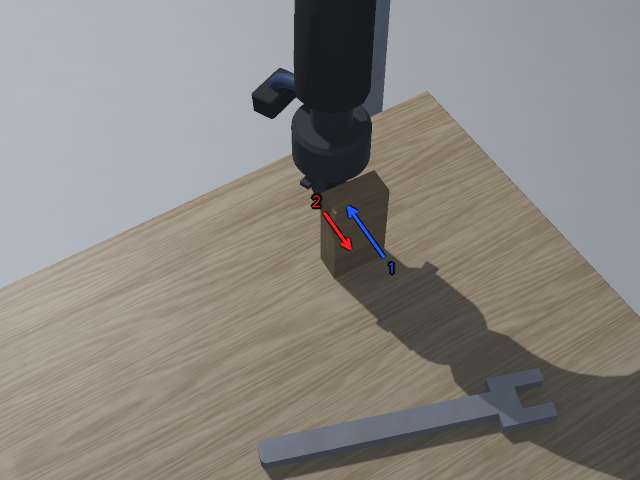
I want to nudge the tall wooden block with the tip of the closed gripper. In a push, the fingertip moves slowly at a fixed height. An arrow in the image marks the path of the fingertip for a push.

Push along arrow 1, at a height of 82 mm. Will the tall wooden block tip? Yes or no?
Yes
